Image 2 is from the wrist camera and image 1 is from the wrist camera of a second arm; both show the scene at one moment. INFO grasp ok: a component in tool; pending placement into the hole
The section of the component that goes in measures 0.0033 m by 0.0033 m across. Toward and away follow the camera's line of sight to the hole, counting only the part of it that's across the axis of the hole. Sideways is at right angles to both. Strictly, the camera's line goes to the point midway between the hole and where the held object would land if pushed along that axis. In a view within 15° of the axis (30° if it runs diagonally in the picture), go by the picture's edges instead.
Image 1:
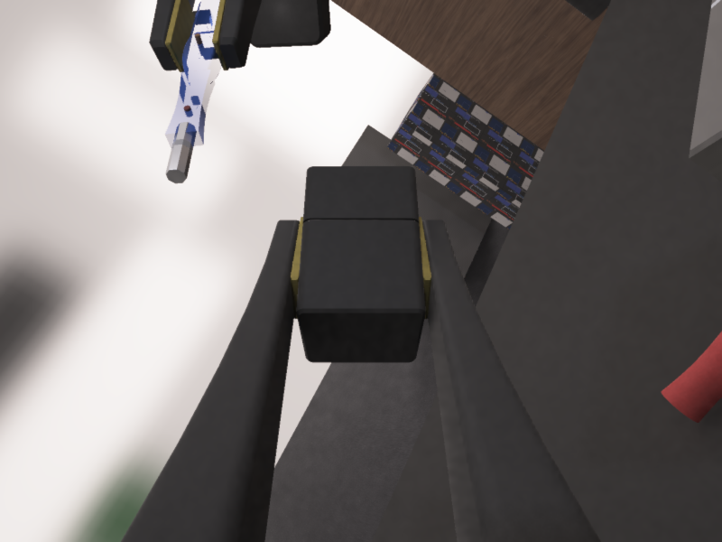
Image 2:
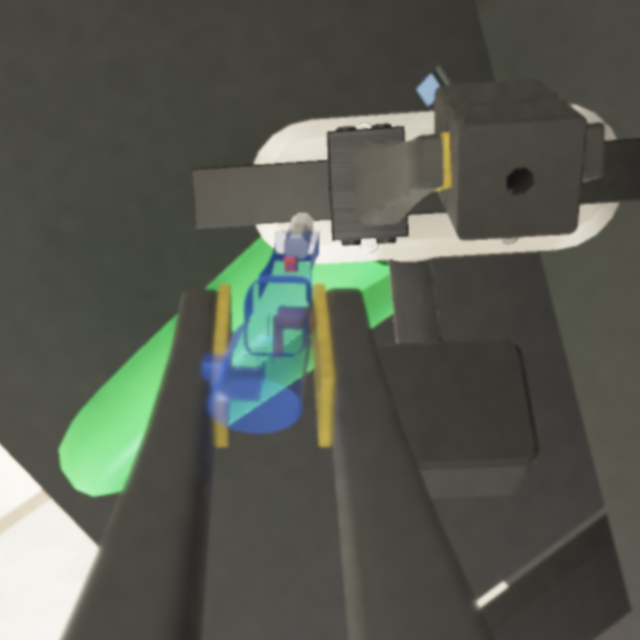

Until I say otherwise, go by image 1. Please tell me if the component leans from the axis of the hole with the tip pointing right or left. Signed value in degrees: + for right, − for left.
2

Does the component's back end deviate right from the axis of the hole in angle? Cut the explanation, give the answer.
no

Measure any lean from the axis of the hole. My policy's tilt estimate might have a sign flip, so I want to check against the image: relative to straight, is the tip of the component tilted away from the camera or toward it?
The tip is tilted toward the camera.

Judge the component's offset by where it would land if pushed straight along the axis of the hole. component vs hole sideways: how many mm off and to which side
31.4 mm, left
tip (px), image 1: (176, 176)
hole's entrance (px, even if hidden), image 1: (361, 200)
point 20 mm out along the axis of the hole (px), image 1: (361, 120)
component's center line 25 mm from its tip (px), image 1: (195, 91)
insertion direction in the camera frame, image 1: [0.00, 0.84, -0.54]
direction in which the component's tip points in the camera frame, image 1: [0.06, 0.78, -0.62]
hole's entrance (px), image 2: (520, 181)
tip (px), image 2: (302, 223)
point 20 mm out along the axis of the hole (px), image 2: (557, 230)
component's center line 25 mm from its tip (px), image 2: (288, 276)
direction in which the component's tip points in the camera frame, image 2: [0.12, -0.37, 0.92]
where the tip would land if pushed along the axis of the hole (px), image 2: (302, 218)
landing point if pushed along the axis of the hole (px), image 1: (173, 186)
